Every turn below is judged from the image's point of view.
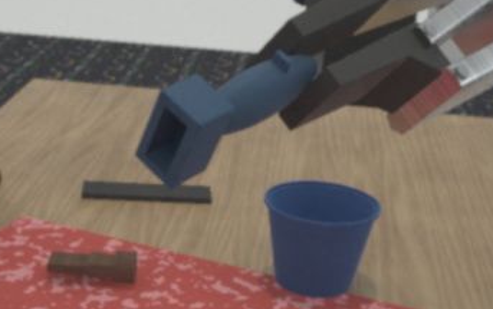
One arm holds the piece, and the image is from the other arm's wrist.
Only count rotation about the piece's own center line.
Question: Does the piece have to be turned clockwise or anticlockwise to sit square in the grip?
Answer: clockwise
